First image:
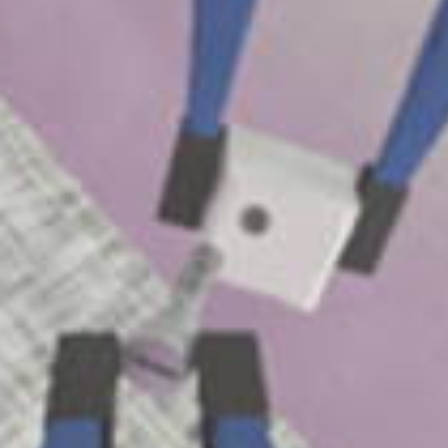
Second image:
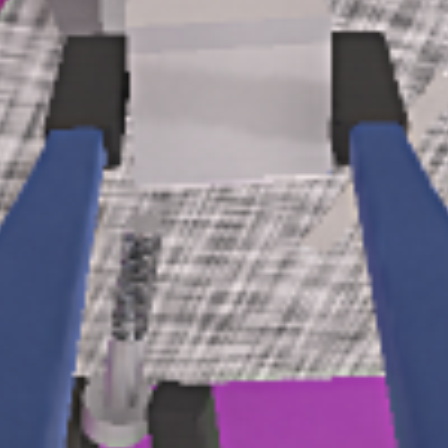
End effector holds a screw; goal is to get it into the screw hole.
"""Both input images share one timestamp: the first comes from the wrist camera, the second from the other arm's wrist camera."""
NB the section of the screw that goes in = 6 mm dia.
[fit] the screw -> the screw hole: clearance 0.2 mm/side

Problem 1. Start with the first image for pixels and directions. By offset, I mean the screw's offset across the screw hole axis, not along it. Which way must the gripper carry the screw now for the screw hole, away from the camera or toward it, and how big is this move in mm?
Toward the camera, 1.9 mm.

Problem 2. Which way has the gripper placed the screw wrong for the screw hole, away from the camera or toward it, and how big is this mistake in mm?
Away from the camera, 1.9 mm.

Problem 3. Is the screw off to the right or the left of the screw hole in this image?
The left

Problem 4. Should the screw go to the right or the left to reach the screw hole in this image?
The right

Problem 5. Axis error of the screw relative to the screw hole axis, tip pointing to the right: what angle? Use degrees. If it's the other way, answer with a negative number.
+10
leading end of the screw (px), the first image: (208, 256)
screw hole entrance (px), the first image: (255, 220)
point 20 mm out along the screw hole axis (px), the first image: (255, 269)
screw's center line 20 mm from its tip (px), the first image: (181, 308)
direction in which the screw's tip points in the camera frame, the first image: [0.24, -0.43, 0.87]
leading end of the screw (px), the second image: (144, 223)
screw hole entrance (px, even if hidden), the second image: (194, 162)
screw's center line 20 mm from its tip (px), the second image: (128, 332)
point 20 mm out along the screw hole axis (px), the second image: (199, 283)
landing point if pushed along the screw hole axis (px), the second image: (140, 151)
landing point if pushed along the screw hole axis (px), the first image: (210, 228)

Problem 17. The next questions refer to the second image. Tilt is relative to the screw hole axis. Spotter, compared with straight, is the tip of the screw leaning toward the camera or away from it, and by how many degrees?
Toward the camera, 3°

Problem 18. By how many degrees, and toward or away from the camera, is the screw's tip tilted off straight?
3 degrees, toward the camera.
